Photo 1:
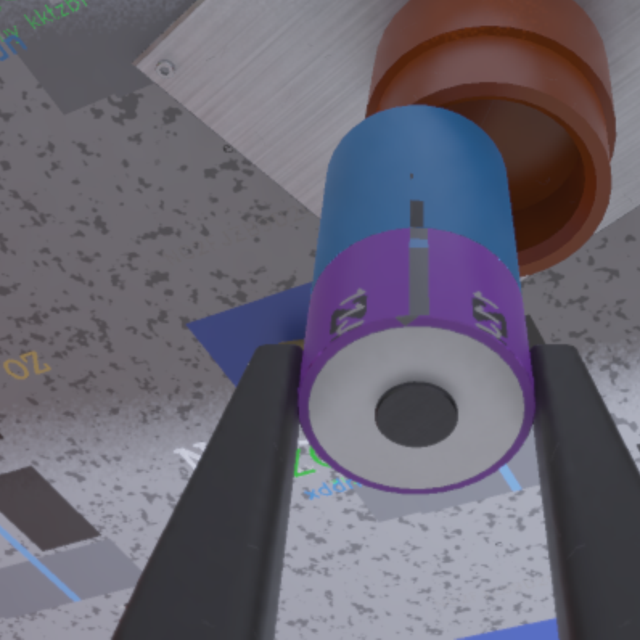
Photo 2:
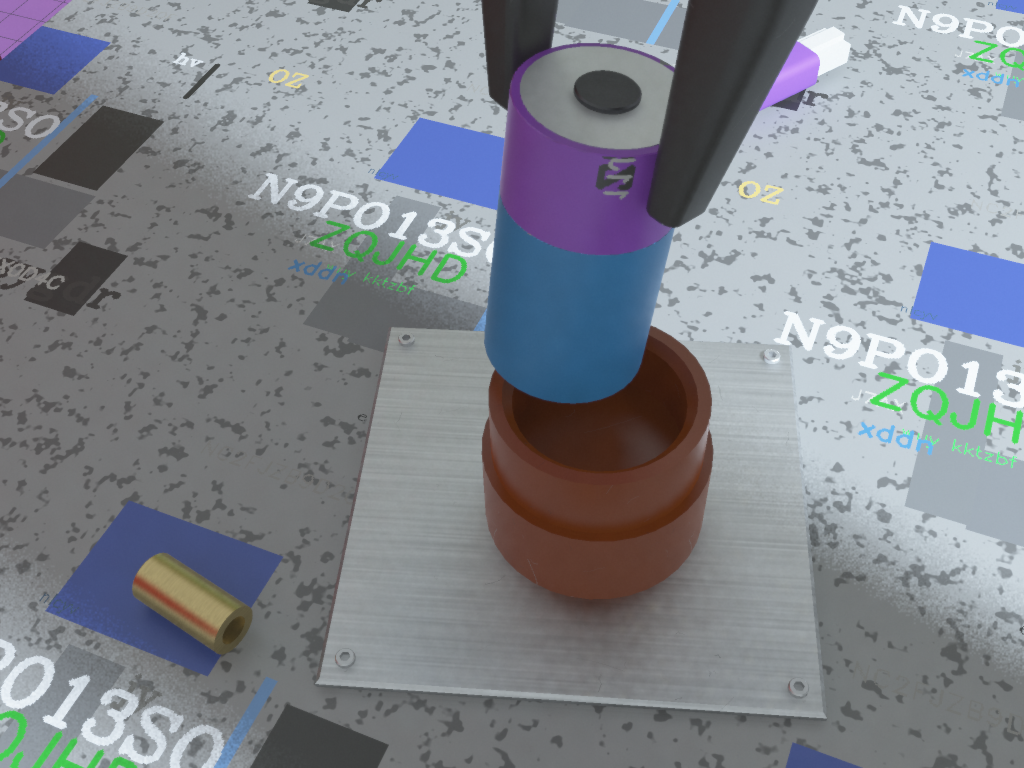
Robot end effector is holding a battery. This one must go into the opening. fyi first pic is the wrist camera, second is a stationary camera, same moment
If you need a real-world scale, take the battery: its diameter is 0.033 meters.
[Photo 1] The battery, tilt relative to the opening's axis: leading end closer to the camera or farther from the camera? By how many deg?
6° farther
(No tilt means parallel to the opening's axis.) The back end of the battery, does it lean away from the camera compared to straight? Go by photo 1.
No
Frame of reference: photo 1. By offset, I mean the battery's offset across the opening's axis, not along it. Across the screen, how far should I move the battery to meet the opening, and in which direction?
13.1 mm to the right
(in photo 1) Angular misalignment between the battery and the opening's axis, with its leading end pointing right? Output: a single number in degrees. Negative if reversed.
-3
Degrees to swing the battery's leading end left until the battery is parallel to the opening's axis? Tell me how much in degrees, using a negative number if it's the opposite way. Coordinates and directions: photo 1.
-3
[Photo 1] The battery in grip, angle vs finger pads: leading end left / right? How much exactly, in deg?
0°
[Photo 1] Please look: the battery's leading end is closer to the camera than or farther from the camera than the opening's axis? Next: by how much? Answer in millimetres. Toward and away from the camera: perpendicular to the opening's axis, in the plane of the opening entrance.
1.8 mm closer
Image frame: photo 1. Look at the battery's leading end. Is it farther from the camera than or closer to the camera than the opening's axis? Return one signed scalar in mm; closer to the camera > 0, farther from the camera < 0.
1.8
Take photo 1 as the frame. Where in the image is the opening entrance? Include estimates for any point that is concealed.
[488, 188]
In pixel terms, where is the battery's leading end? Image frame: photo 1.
[416, 185]
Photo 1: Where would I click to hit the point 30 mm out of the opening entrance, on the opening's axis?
[486, 295]
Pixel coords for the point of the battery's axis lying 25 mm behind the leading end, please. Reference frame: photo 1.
[416, 263]
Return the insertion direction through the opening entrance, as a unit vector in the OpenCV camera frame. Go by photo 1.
[0.06, -0.64, 0.77]
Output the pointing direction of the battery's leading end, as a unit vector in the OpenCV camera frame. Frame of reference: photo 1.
[0.00, -0.56, 0.83]
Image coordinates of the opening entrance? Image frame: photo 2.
[599, 394]
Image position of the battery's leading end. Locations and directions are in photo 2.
[563, 344]
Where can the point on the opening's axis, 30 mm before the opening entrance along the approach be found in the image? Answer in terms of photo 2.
[605, 288]
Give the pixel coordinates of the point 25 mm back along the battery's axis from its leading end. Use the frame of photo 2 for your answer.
[579, 254]
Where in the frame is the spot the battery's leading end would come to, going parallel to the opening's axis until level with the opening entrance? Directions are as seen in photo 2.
[563, 354]
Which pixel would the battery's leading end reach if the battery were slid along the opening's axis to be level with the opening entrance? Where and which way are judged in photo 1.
[417, 176]
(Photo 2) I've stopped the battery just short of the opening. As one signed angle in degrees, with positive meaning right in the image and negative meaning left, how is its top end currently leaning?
6°
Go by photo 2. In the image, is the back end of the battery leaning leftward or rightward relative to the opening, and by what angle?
Rightward, 6°
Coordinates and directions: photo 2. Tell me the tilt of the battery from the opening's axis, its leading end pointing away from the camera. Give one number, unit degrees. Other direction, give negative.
-2
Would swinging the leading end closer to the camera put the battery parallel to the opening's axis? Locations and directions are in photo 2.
No
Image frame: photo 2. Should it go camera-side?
Yes.
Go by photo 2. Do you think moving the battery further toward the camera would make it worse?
No
